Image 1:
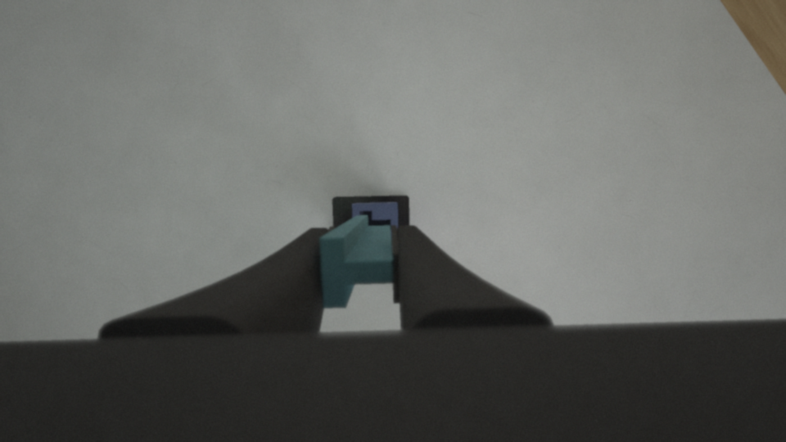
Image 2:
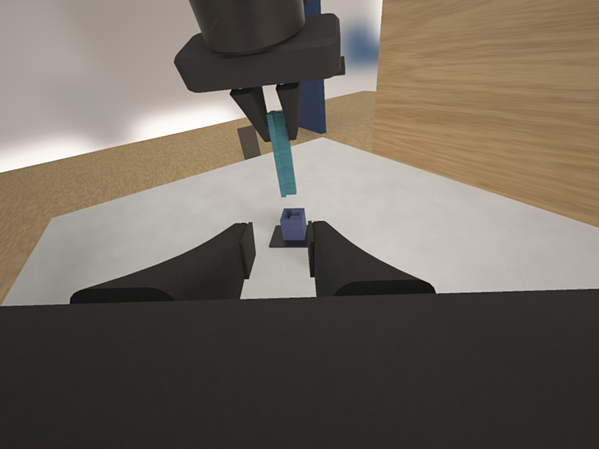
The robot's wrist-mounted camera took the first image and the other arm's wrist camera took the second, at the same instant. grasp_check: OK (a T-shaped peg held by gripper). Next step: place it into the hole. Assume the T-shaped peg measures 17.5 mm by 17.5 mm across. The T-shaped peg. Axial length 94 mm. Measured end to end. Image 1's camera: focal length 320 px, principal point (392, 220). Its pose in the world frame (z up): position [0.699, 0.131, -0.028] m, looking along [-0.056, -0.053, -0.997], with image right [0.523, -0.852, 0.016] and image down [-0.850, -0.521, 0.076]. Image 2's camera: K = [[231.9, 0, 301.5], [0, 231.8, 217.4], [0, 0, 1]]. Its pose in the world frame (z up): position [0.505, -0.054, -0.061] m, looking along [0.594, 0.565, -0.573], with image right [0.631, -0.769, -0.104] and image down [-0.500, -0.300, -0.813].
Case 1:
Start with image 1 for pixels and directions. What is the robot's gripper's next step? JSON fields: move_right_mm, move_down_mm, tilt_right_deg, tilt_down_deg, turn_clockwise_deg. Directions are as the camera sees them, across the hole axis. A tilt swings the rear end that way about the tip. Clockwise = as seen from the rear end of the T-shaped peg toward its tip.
{"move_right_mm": -0.3, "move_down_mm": 0.0, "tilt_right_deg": 0, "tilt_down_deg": 0, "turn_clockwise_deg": 0}
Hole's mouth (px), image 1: (375, 226)
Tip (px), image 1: (373, 231)
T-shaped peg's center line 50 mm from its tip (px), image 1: (368, 245)
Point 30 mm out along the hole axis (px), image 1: (373, 231)
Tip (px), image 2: (289, 193)
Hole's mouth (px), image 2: (292, 214)
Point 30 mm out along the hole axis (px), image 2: (289, 194)
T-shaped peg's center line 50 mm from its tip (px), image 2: (283, 154)
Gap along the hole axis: 30 mm
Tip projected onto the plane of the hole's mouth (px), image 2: (292, 214)
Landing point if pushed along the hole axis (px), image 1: (375, 226)
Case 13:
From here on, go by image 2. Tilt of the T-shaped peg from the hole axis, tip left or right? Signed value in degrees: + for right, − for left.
0
